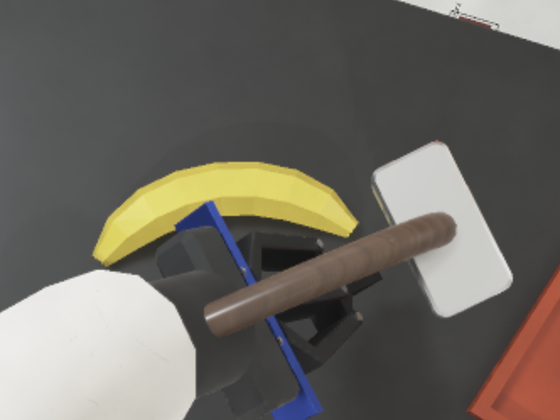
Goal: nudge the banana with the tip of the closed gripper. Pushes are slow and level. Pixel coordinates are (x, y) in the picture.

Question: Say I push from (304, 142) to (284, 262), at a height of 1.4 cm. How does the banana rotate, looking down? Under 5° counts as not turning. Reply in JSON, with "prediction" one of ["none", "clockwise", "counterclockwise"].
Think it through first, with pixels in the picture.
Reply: In the picture, it goes mostly down.
The center of mass is at (221, 202).
The push's line passes right of the center of mass.
Pushing down, right of the center of mass, turns it clockwise.
Answer: {"prediction": "clockwise"}
